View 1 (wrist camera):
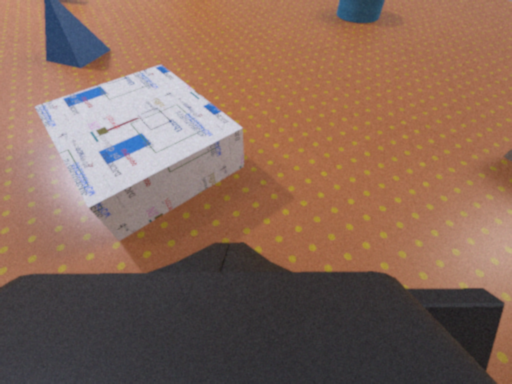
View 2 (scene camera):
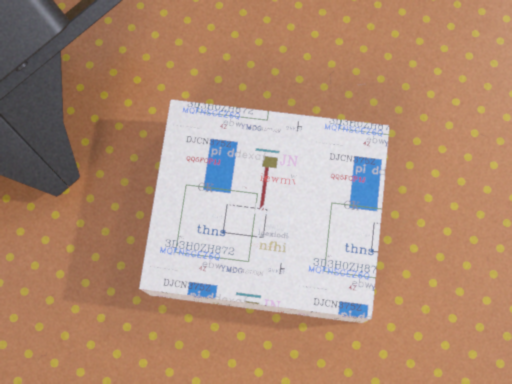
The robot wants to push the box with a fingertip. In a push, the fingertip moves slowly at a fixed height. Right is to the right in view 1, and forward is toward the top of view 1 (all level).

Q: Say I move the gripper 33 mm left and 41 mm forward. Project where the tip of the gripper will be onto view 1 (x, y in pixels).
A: (169, 173)

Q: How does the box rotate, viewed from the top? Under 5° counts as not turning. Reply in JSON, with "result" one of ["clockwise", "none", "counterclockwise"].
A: {"result": "none"}
